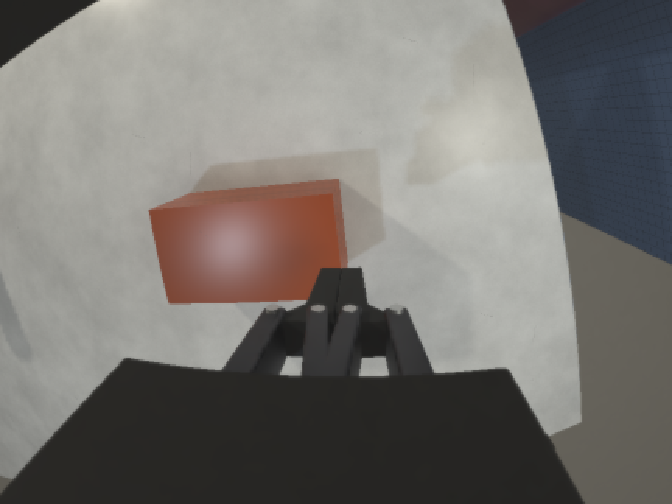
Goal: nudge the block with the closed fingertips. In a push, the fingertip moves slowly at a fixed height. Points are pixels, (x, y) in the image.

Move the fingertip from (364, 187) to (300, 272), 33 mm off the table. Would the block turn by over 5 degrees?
Yes.
